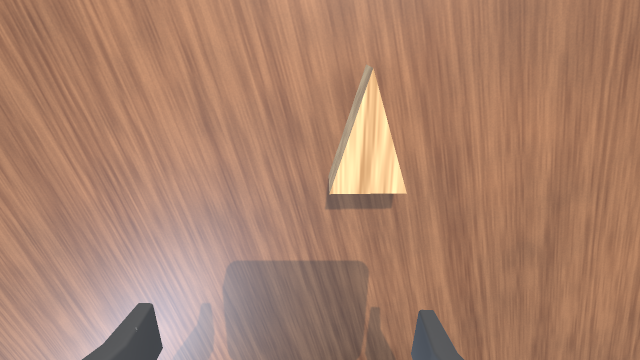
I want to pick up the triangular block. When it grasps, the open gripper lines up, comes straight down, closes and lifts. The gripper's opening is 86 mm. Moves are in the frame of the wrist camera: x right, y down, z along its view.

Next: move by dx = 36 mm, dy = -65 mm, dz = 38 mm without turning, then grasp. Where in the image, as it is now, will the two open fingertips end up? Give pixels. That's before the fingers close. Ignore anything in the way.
(278, 146) and (468, 150)

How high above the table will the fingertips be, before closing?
6 mm

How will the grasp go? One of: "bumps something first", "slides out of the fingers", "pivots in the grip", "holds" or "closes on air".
holds

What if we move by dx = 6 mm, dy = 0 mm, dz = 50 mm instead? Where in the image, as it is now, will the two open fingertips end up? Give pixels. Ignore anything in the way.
(221, 281) and (397, 285)

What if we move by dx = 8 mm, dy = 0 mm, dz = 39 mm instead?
(217, 288) and (406, 293)

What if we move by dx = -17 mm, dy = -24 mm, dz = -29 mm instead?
(30, 280) and (377, 289)

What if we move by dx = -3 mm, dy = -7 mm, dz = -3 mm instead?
(144, 308) and (408, 315)

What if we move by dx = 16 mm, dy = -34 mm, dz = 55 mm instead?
(244, 210) and (414, 214)

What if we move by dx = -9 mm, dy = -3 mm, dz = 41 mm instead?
(182, 281) and (368, 286)

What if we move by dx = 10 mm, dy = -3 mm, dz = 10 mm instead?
(200, 306) and (434, 312)
